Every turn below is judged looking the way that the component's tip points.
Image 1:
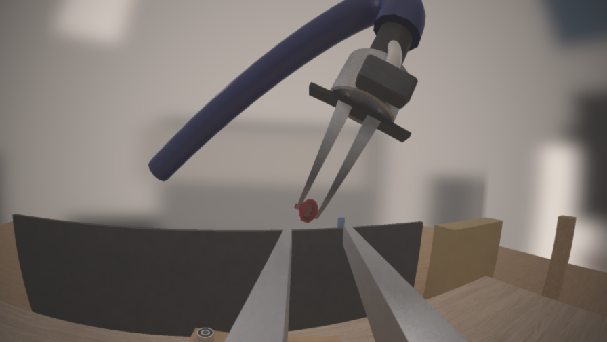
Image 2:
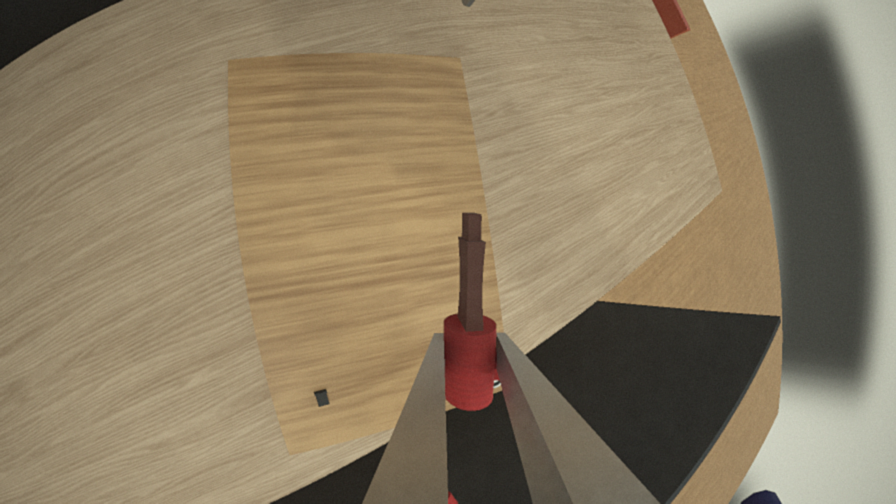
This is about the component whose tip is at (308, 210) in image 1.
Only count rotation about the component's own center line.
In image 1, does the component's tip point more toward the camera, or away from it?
Toward

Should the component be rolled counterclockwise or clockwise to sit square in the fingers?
Counterclockwise

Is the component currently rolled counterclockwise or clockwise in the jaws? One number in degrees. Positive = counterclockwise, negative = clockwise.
-7
